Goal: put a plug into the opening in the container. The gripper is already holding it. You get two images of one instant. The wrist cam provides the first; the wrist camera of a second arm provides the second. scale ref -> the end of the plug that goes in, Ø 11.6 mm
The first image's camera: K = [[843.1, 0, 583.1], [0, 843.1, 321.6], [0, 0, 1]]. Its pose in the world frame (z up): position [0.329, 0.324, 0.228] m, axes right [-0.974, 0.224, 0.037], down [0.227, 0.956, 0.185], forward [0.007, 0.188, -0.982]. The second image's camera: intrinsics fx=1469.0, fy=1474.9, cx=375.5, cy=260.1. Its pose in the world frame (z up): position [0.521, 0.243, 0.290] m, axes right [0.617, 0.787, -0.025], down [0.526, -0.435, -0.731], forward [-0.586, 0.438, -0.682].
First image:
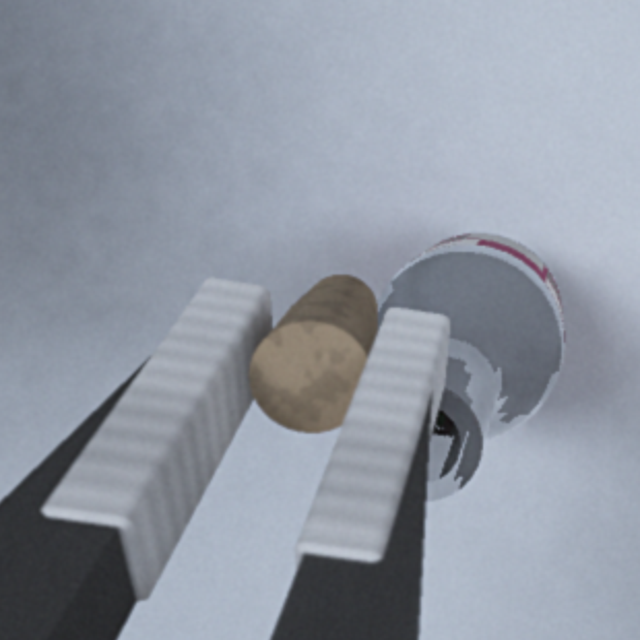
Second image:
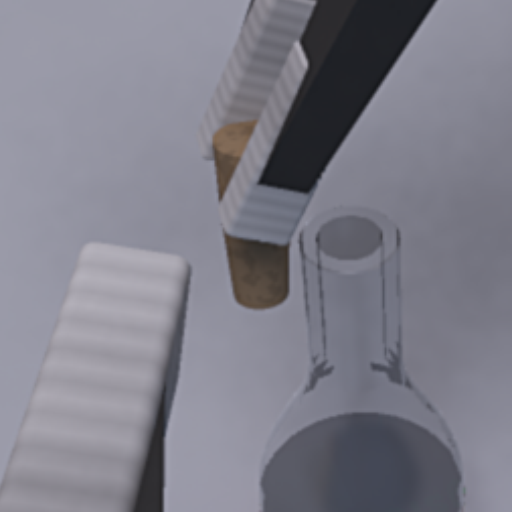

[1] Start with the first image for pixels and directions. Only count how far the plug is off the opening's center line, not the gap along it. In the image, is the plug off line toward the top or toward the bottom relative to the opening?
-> Toward the top
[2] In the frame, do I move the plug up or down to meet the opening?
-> down
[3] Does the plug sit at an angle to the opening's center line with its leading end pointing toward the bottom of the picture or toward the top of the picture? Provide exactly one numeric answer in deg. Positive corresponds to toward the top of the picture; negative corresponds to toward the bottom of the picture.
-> 4
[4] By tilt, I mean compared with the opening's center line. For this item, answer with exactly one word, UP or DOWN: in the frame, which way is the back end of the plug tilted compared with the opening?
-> DOWN
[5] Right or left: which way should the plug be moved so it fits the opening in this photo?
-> right
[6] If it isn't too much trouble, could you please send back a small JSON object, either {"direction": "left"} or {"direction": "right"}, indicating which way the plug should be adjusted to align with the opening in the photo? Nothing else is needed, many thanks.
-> {"direction": "right"}
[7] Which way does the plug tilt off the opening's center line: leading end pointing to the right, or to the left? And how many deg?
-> left, 8°
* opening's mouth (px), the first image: (419, 444)
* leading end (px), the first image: (342, 308)
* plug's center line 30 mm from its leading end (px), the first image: (312, 376)
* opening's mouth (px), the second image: (349, 237)
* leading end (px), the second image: (261, 293)
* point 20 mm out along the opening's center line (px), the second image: (345, 152)
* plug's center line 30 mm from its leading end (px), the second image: (250, 141)
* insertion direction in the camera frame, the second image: [0.02, 0.73, 0.68]
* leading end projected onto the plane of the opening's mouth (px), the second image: (262, 306)
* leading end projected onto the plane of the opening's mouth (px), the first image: (347, 304)
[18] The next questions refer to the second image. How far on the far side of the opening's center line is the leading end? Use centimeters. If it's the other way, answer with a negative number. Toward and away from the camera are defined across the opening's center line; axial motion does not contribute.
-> -1.60
